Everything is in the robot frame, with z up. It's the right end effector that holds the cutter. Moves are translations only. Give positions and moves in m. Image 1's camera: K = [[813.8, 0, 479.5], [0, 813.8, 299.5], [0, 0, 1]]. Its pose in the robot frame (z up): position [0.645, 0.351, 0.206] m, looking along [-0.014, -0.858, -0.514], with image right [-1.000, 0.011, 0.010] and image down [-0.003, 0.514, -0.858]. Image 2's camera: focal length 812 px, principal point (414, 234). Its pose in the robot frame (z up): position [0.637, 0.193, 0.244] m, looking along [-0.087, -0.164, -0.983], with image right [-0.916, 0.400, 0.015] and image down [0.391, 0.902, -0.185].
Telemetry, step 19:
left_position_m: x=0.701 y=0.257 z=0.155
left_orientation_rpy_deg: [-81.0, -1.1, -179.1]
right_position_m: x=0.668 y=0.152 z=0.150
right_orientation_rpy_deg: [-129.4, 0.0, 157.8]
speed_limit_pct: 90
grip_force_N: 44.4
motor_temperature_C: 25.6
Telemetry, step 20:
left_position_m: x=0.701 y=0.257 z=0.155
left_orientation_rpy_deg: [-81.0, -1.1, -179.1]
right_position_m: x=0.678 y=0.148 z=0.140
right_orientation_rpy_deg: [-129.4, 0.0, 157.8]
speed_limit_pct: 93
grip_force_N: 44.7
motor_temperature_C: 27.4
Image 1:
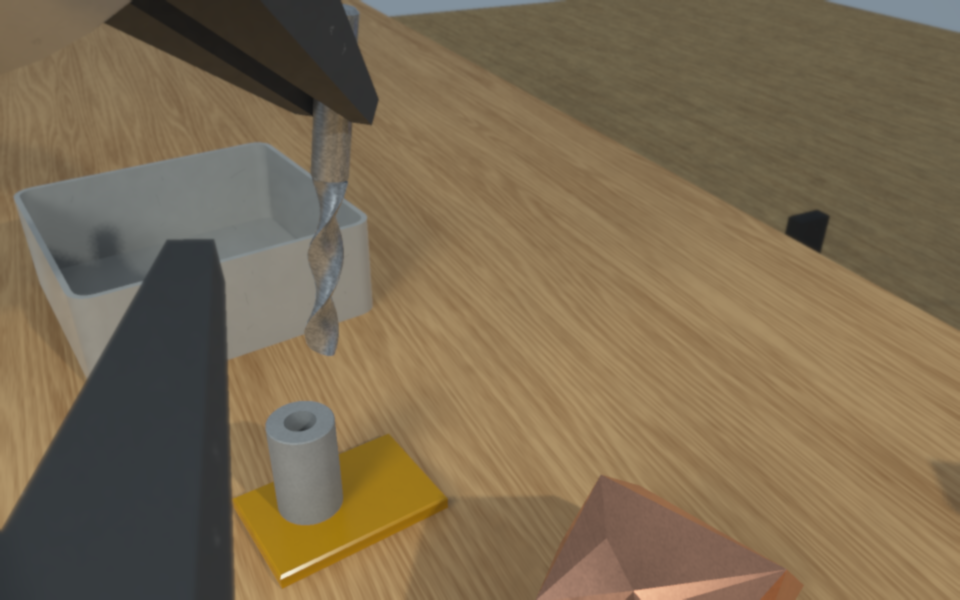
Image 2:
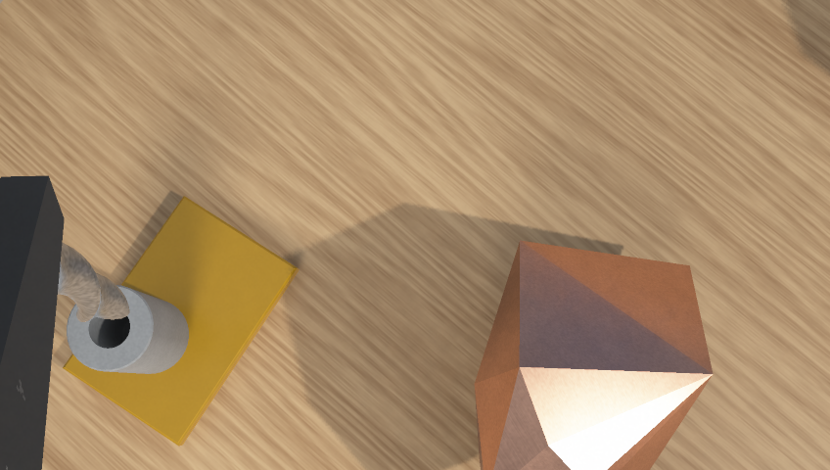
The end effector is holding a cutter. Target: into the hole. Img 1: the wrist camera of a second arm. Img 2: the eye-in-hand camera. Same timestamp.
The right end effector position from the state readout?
x=0.678 y=0.148 z=0.140
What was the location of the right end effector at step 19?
x=0.668 y=0.152 z=0.150
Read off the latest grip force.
44.7 N
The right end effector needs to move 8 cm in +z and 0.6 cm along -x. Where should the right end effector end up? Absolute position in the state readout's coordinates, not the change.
x=0.672 y=0.148 z=0.220
